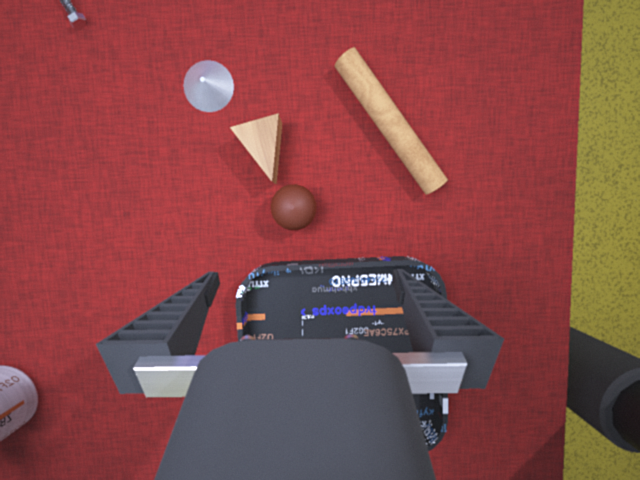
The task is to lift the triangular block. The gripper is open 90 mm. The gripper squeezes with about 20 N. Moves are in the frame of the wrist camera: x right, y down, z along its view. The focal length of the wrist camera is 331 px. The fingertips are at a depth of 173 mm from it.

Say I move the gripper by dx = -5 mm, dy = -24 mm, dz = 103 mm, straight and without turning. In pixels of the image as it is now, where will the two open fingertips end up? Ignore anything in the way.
(251, 234) and (359, 233)

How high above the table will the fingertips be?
51 mm

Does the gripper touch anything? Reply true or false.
false

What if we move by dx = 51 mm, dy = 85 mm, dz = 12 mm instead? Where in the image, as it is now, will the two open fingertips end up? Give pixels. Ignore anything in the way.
(318, 428) and (479, 426)

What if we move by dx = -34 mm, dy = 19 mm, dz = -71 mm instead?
(39, 366) and (332, 362)

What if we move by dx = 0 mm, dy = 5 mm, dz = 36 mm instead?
(236, 279) and (379, 277)

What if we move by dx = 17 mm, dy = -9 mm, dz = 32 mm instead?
(262, 256) and (408, 254)

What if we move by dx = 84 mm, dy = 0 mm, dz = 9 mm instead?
(377, 275) and (541, 273)

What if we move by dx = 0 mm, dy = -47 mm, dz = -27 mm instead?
(200, 177) and (405, 175)

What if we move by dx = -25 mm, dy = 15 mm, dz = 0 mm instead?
(172, 305) and (345, 303)

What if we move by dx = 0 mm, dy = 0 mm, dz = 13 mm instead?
(226, 274) and (387, 272)
